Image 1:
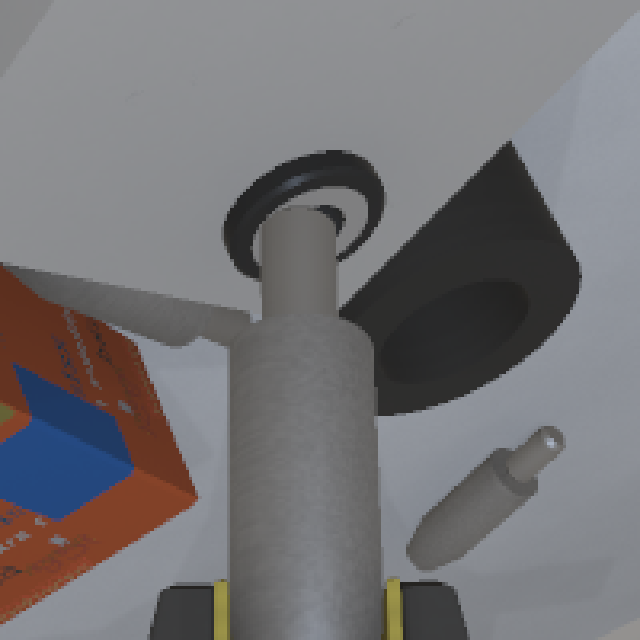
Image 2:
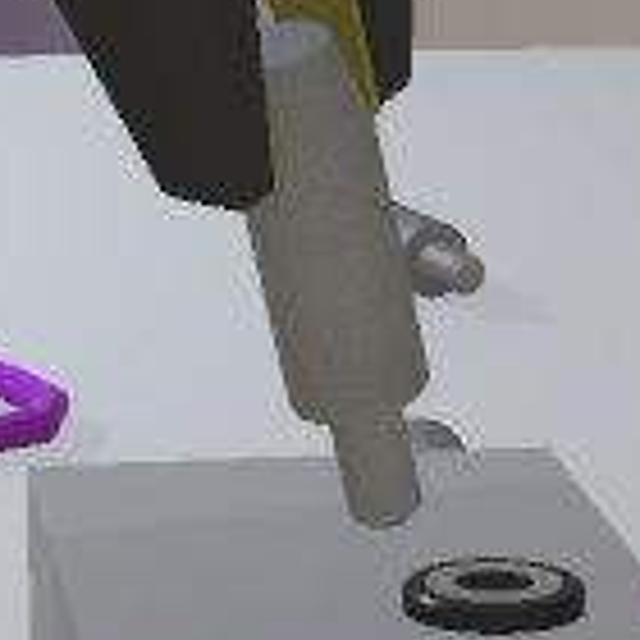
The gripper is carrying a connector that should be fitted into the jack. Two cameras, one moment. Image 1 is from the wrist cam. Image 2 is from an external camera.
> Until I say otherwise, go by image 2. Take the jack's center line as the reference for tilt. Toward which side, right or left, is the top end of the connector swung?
left
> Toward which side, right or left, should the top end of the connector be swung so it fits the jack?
right
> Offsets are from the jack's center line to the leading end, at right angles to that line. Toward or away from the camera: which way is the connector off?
Away from the camera
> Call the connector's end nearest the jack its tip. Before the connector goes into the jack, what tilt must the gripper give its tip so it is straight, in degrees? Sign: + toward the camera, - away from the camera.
+17.3°
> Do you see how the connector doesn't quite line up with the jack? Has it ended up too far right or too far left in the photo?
It's ended up too far left.
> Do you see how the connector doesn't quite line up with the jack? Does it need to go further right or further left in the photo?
It needs to go further right.
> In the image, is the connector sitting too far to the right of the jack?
No
